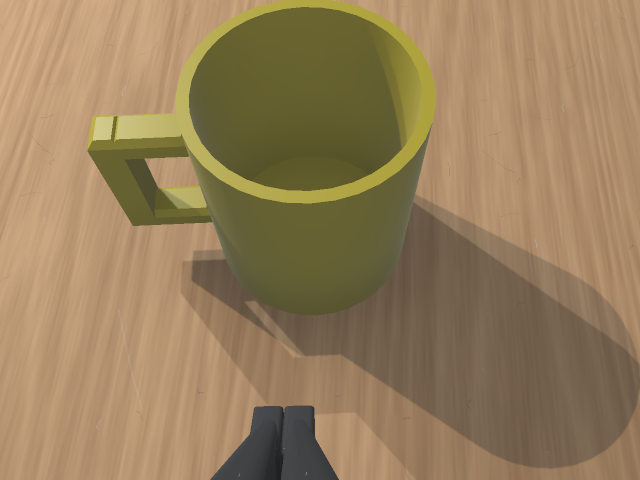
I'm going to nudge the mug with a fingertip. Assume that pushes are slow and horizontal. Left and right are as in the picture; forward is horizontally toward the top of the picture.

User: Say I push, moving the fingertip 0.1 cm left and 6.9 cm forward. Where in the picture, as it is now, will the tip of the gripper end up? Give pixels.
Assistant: [288, 178]

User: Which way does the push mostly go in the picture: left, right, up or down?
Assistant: up

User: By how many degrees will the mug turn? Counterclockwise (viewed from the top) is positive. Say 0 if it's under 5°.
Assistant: 0

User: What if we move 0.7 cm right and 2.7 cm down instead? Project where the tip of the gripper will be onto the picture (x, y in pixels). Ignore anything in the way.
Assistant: [316, 443]

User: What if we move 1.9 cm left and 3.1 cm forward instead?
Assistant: [215, 302]

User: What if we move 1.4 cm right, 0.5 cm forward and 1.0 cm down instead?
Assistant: [344, 412]

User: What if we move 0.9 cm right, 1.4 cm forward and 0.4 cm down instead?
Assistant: [321, 370]

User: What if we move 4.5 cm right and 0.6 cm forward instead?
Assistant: [471, 400]
